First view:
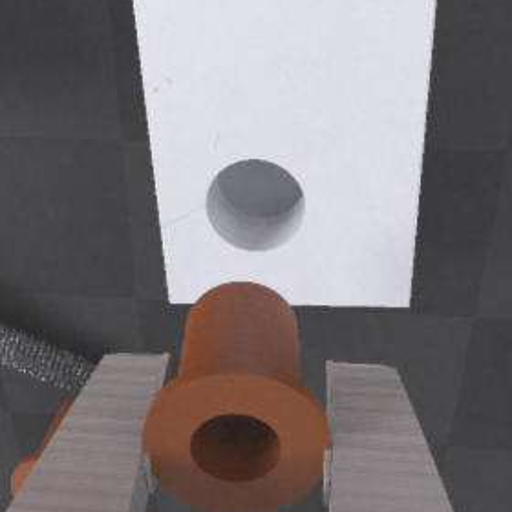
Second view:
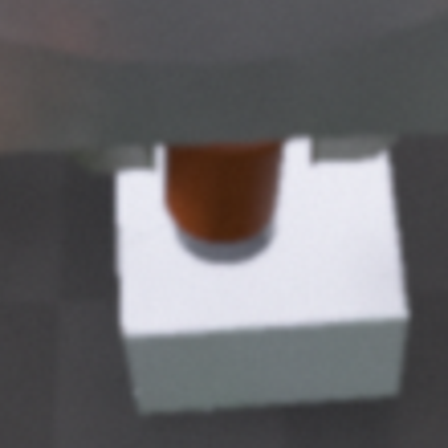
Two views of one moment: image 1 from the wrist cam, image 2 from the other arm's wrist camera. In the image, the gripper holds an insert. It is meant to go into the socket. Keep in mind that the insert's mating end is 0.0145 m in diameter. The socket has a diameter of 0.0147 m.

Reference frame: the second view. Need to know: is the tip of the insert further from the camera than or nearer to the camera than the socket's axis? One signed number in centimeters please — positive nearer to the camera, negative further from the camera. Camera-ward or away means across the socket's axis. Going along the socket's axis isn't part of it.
0.90

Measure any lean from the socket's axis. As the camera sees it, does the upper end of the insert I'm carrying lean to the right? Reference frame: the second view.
Yes

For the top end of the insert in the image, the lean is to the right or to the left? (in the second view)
right
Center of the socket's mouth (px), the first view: (255, 207)
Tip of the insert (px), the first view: (241, 329)
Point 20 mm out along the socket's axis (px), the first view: (239, 274)
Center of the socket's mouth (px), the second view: (225, 220)
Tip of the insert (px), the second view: (221, 195)
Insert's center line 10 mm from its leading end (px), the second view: (224, 146)
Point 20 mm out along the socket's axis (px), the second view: (219, 130)
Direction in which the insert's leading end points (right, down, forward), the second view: [-0.10, 0.42, 0.90]
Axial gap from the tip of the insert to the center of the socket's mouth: 1.88 cm
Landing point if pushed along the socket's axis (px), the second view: (227, 276)
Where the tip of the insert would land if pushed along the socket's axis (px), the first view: (255, 260)

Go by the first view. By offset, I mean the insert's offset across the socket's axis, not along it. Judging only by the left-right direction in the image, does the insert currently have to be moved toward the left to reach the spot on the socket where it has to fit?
Yes
